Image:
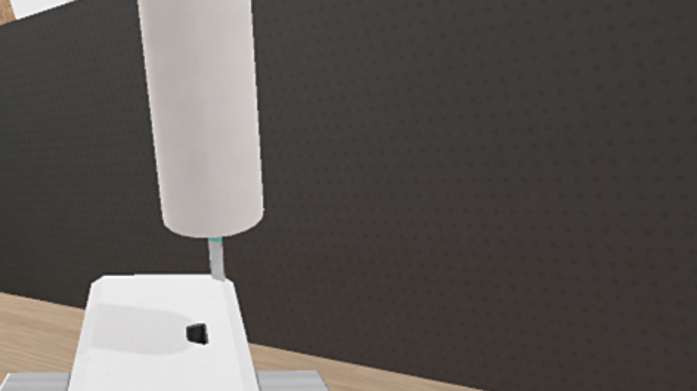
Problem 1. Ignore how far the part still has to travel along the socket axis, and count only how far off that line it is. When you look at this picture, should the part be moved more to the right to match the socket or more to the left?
left
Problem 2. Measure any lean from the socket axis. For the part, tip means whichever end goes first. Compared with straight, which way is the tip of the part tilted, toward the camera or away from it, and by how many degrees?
Away from the camera, 11°
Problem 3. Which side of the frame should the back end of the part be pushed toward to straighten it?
Right
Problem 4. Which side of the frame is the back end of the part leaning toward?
Left
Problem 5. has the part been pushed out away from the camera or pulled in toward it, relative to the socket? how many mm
pulled in toward the camera, 2.7 mm
